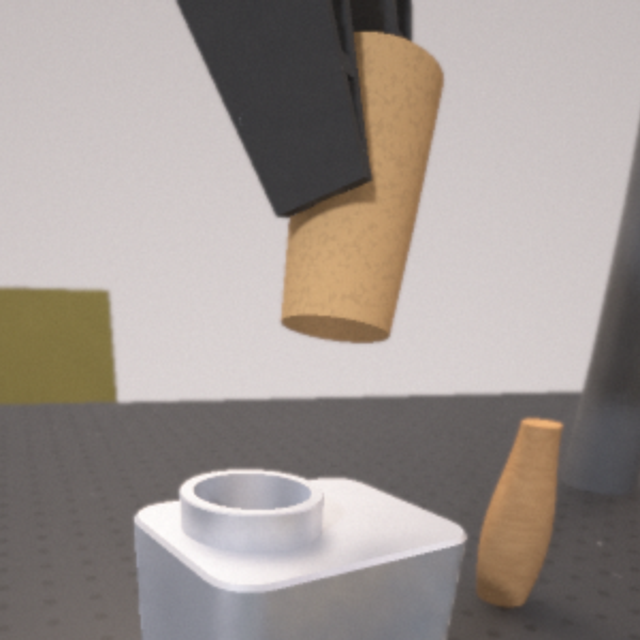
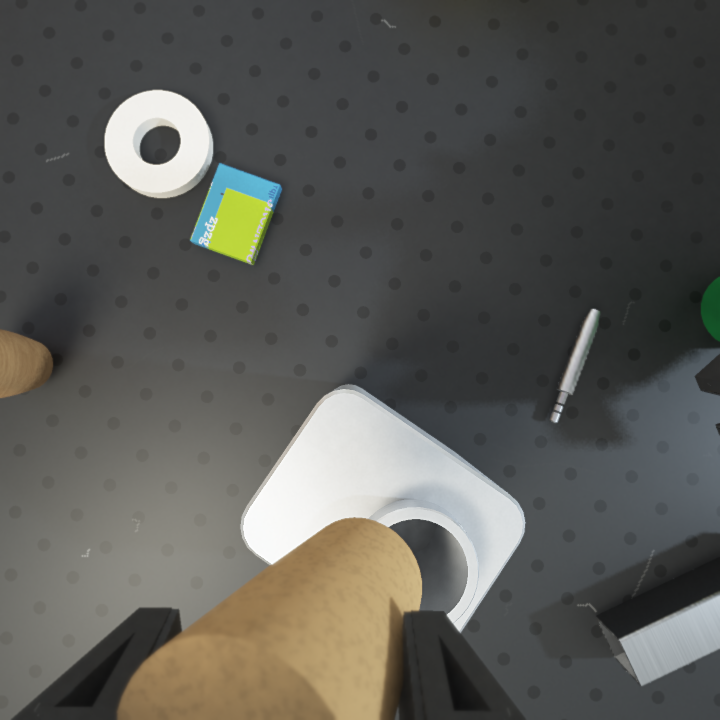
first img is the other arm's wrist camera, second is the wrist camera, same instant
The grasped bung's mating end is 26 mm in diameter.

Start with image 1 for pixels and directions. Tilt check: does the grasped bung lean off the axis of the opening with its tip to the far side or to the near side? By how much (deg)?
16° to the near side
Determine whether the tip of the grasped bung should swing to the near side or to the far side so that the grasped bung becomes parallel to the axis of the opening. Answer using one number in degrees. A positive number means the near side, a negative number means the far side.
-16
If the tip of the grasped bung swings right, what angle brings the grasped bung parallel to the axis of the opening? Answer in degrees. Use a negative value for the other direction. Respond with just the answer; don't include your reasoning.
5
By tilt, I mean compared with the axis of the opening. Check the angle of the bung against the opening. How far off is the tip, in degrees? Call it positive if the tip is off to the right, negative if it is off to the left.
-5°
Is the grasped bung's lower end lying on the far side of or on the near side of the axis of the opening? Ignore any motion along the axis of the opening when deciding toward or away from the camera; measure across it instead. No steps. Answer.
far side
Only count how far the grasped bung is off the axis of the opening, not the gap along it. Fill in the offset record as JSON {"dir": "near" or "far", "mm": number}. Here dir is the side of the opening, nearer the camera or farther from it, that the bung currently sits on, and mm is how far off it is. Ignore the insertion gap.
{"dir": "far", "mm": 9}
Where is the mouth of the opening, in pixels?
(252, 490)
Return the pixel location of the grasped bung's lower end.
(335, 330)
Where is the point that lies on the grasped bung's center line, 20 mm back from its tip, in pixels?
(350, 225)
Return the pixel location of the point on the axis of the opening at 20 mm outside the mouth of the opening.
(254, 397)
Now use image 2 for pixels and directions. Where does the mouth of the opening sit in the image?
(415, 571)
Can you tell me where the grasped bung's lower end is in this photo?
(360, 579)
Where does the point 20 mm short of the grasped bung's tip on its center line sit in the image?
(322, 636)
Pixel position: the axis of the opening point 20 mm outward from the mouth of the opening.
(427, 610)
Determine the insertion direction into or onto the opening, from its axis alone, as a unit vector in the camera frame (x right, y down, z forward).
[0.00, 0.04, 1.00]
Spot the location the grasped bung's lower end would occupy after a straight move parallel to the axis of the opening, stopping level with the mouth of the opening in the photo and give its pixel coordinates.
(359, 525)
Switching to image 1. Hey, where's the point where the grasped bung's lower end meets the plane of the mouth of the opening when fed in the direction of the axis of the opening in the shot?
(322, 481)
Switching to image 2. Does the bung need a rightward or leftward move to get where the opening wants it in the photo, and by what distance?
Rightward, 12 mm
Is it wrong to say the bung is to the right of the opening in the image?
Yes
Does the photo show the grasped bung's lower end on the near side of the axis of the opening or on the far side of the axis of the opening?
near side
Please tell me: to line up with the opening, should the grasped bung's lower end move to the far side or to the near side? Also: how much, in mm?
14 mm to the far side
